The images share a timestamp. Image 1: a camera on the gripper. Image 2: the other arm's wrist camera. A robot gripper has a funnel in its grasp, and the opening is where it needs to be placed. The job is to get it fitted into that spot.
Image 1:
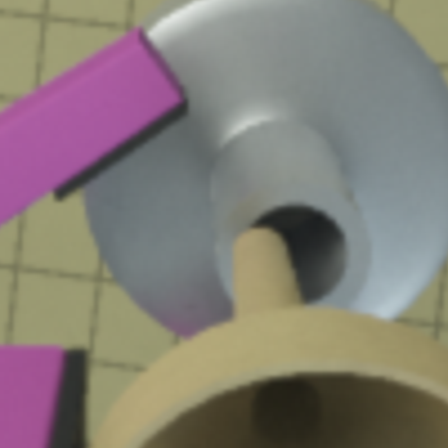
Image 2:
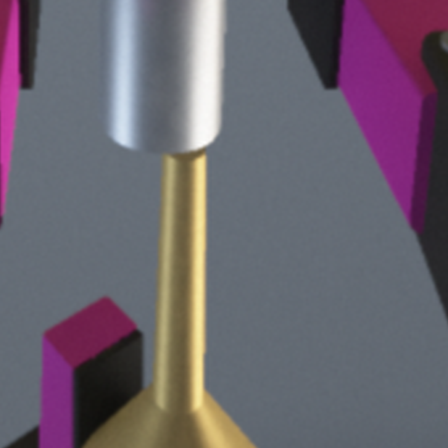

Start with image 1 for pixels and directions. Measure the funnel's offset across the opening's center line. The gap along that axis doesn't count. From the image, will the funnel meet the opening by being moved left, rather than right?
No
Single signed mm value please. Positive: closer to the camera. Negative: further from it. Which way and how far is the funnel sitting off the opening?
2
